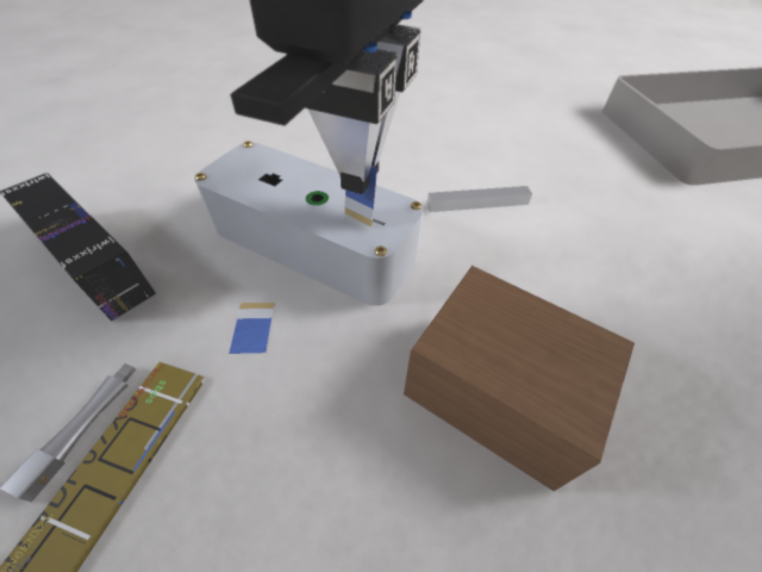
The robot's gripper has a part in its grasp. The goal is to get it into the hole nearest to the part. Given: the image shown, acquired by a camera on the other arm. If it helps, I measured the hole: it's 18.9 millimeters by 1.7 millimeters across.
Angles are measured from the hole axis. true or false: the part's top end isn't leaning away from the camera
false
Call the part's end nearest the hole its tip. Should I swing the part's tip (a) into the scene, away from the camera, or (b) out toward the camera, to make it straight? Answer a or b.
a
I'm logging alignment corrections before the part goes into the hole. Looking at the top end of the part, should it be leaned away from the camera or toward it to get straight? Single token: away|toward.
toward
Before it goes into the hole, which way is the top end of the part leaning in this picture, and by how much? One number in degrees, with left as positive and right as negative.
-5°
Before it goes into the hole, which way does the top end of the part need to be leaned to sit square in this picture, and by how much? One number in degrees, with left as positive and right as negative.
5°
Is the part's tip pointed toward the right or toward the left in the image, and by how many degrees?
Toward the left, 5°
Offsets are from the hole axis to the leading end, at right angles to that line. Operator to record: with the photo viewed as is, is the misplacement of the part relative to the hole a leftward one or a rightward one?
Leftward
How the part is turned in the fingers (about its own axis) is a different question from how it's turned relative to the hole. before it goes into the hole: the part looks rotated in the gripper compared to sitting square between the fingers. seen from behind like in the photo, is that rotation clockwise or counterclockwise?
clockwise
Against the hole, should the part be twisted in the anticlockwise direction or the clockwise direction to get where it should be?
anticlockwise
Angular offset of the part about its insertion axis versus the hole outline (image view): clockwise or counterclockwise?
clockwise
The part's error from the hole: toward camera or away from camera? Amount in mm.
Toward camera, 2.6 mm.
